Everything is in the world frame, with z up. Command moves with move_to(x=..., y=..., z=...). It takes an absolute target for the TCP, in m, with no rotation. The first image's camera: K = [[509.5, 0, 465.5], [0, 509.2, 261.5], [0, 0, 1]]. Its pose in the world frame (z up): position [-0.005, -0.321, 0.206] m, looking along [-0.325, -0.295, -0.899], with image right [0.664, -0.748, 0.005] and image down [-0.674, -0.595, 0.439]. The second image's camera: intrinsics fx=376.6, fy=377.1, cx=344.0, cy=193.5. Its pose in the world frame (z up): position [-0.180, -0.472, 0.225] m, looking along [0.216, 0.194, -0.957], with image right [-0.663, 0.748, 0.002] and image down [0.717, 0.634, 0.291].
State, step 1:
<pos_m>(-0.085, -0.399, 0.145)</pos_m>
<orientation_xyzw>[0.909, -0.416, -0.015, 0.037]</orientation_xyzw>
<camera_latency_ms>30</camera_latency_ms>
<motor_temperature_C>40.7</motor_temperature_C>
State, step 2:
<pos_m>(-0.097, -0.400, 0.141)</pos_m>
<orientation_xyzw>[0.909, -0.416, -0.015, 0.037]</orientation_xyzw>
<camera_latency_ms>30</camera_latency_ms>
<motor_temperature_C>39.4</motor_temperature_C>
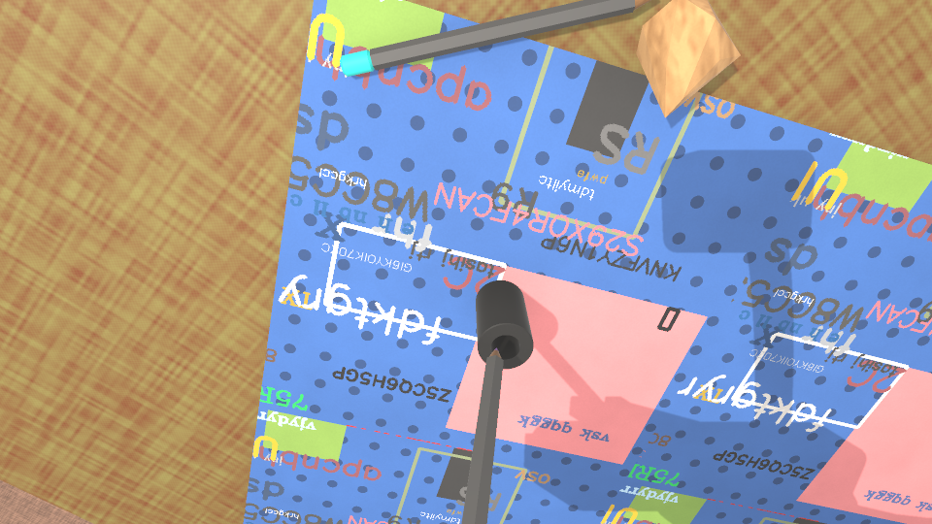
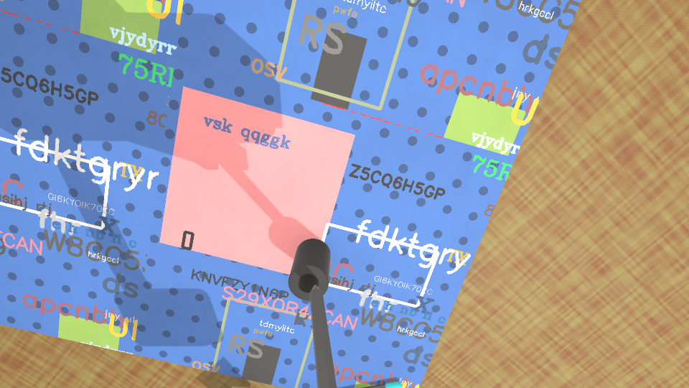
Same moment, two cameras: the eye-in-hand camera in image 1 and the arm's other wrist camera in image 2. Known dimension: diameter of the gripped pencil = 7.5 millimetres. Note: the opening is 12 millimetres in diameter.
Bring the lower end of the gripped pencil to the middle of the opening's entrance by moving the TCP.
move_to(x=-0.095, y=-0.403, z=0.140)
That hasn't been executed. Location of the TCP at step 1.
(-0.085, -0.399, 0.145)
